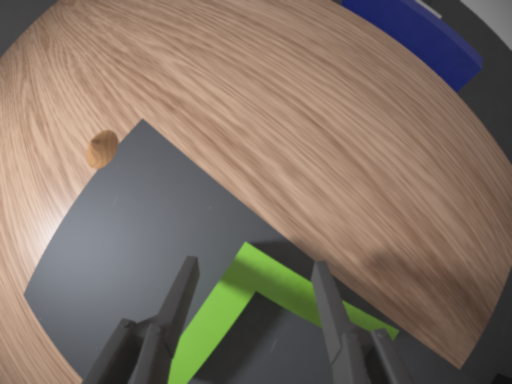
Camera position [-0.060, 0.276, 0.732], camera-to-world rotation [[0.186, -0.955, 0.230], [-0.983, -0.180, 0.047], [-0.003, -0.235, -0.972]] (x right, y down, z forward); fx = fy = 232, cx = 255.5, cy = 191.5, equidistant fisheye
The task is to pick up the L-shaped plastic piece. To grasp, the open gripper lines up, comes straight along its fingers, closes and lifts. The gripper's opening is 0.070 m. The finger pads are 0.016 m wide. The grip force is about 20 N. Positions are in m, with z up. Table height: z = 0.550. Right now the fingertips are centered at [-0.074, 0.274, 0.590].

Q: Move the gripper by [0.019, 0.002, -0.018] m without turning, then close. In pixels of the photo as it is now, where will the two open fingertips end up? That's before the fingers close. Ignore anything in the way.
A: [207, 236] and [308, 240]

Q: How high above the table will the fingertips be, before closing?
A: 0.023 m

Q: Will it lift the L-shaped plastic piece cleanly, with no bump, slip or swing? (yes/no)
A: no

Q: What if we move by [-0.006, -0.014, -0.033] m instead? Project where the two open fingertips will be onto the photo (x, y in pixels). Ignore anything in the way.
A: [226, 274] and [319, 276]
